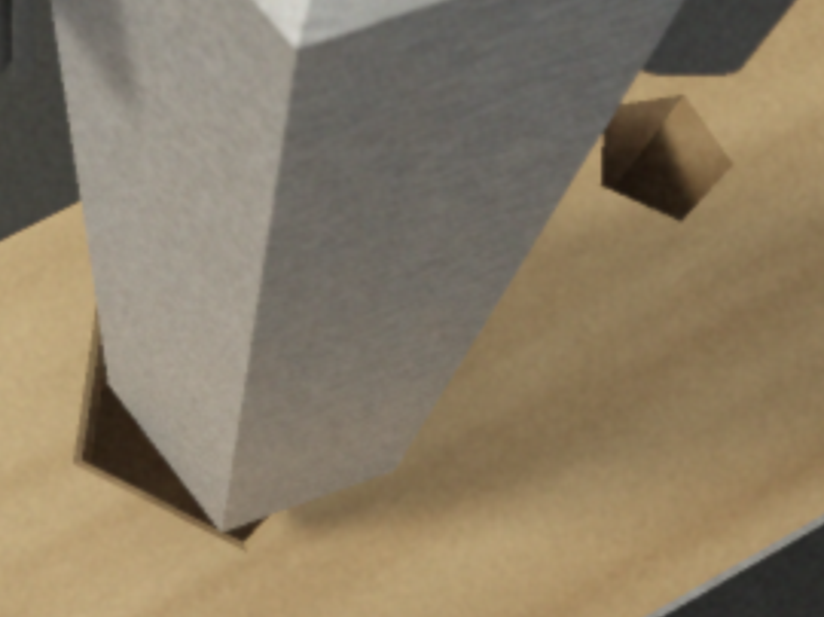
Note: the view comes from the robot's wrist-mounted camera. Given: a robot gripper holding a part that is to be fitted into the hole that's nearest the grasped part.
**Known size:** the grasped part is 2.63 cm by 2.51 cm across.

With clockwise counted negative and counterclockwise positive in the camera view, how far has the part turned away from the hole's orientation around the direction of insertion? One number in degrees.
-27°
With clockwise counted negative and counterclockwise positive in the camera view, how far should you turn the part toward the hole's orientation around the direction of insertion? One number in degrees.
+27°
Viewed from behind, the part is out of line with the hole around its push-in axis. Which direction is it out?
Clockwise
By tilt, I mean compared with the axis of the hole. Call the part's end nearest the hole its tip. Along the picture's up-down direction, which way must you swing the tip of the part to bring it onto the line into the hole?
Downward
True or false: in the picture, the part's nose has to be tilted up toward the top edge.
False
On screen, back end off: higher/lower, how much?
Lower, 2°
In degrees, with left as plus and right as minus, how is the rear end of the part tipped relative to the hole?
+2°
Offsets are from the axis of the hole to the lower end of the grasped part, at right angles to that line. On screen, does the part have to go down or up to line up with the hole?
Up
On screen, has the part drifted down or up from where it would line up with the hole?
Down
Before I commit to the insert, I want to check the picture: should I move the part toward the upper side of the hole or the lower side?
Move it toward the upper side in the picture.
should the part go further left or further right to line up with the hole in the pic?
further left
